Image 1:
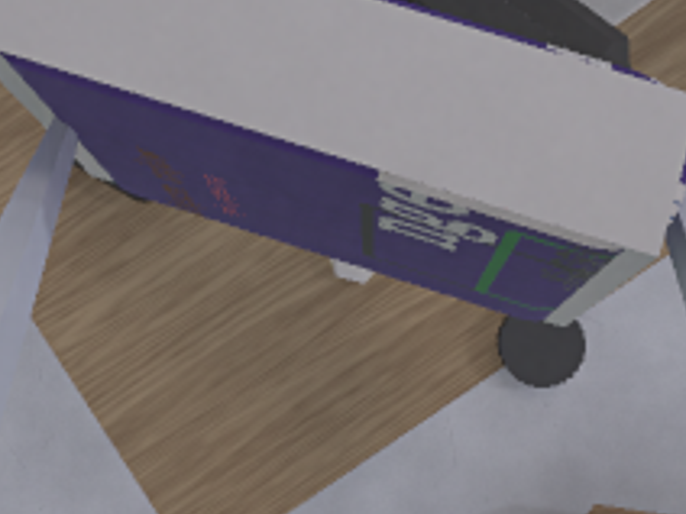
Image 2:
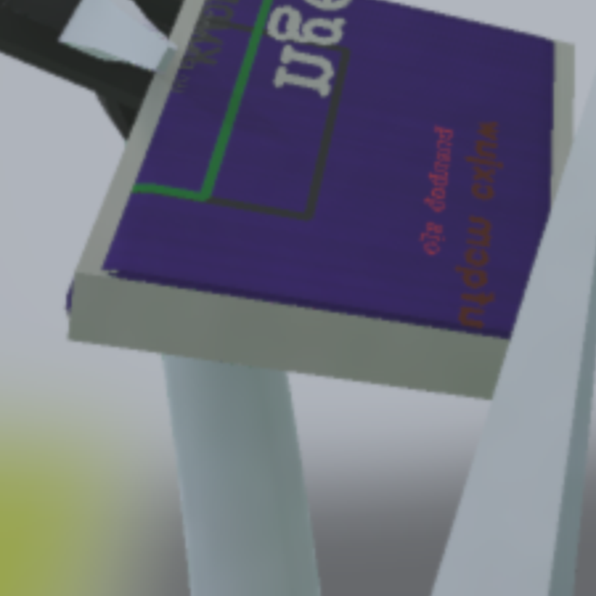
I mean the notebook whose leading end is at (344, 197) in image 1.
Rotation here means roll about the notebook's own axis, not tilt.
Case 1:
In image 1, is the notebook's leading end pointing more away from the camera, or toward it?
Away
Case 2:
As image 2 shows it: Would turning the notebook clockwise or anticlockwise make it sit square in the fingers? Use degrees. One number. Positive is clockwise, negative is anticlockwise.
+19
